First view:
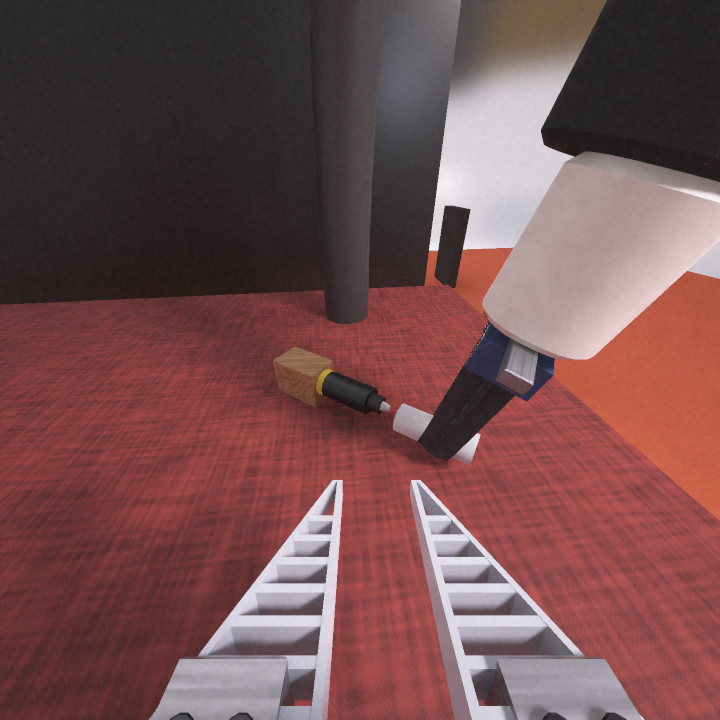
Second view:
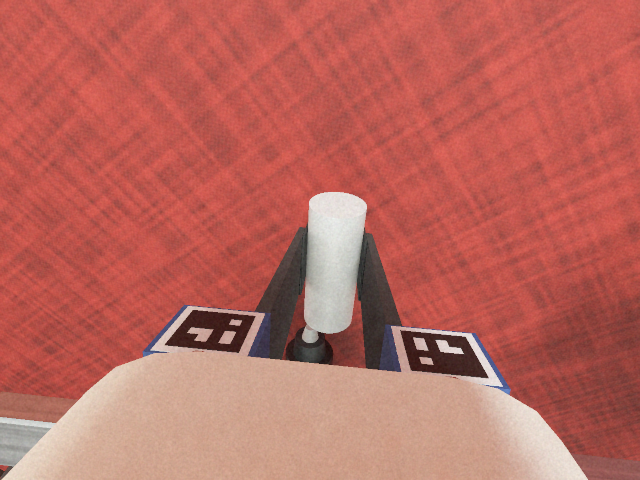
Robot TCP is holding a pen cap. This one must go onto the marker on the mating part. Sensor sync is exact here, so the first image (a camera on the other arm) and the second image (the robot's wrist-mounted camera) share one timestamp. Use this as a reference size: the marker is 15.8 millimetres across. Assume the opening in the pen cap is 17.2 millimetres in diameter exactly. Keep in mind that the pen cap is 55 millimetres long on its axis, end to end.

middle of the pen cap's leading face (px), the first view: [398, 416]
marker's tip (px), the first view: [389, 408]
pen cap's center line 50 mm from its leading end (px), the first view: [467, 446]
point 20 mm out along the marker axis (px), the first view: [412, 418]
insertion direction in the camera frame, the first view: [-0.85, -0.29, 0.45]
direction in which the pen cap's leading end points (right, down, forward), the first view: [-0.84, -0.30, 0.45]
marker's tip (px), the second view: [310, 326]
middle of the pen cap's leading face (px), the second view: [327, 316]
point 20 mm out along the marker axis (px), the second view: [312, 293]
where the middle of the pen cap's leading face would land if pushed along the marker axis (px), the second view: [326, 334]
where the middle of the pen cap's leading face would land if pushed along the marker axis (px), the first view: [385, 410]
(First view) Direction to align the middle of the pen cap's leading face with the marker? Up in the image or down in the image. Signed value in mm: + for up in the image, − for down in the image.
+2.8
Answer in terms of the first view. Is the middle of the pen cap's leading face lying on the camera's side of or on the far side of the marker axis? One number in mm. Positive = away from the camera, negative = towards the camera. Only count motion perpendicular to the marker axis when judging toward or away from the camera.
-8.2
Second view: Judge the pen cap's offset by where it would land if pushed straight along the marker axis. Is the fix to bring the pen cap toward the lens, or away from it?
Away from the lens, 4.5 mm.
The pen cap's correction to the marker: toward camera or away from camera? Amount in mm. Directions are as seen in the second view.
Away from camera, 4.5 mm.
